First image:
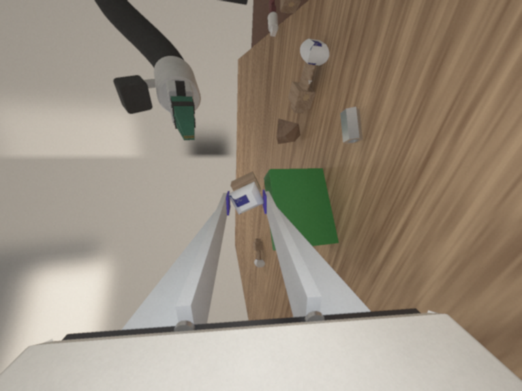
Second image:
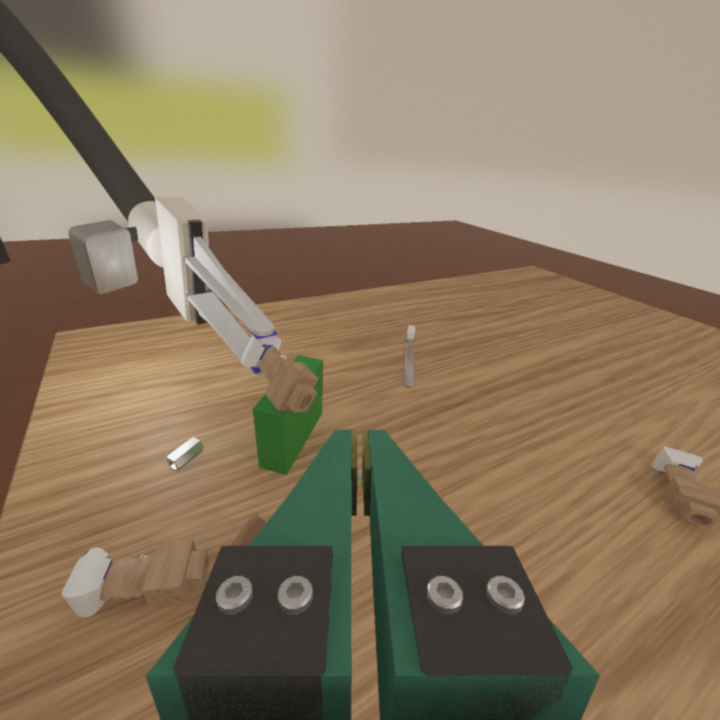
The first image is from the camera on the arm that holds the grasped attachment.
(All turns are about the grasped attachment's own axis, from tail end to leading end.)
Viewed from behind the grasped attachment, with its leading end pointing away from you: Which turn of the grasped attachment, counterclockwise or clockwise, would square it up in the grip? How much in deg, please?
Clockwise, 24 degrees
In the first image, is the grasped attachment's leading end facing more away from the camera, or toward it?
Away
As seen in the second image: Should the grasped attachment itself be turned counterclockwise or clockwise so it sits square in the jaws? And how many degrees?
Counterclockwise, 24 degrees
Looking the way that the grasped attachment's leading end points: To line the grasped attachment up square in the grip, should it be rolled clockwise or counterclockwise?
Clockwise
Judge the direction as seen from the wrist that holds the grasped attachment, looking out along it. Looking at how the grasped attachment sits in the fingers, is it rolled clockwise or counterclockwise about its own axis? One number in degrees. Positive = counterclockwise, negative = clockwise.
24
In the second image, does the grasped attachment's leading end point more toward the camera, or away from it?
Toward
